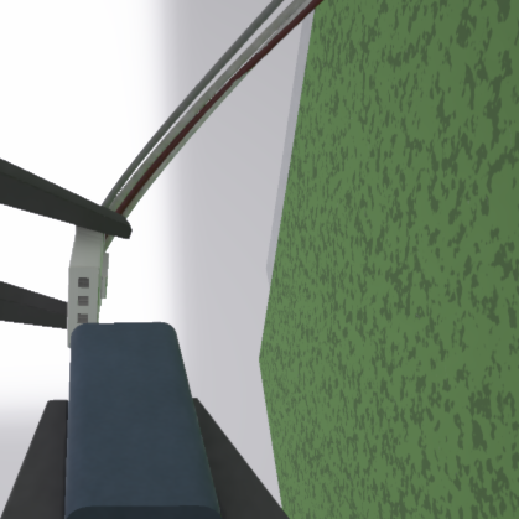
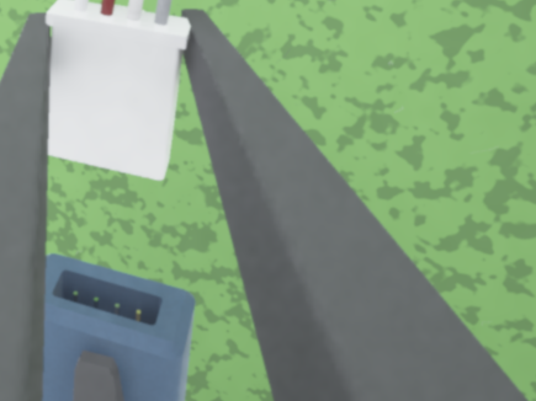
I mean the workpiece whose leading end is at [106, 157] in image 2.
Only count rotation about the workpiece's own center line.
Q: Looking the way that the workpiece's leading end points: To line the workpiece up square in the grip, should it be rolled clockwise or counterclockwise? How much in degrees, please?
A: 16° counterclockwise

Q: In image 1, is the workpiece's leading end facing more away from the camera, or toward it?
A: toward

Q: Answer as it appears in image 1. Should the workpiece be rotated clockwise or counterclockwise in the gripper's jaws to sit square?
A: clockwise

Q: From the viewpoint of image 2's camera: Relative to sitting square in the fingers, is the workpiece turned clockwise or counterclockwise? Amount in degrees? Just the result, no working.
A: 16° clockwise

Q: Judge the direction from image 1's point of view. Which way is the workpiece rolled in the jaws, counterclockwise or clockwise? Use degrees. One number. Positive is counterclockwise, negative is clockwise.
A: 16
